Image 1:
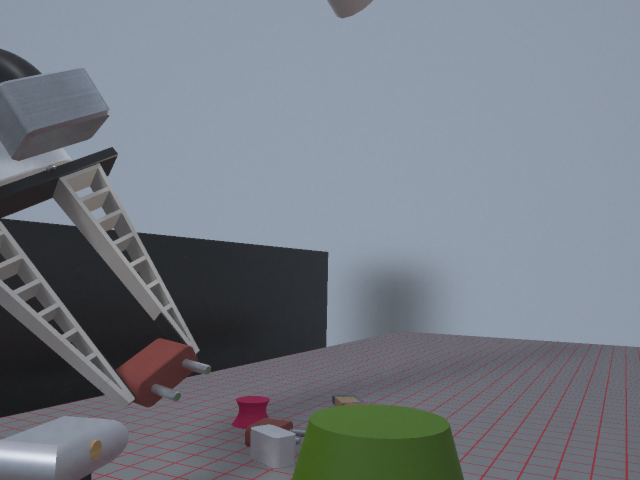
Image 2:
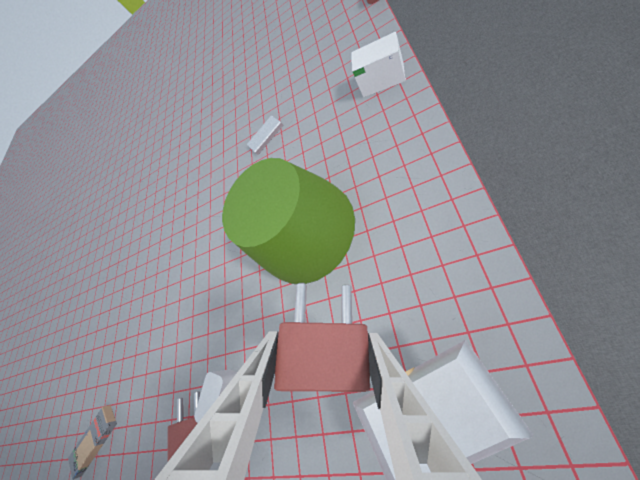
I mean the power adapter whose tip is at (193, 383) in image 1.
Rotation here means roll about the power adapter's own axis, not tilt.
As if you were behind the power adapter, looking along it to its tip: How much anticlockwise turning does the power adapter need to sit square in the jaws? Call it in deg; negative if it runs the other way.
3
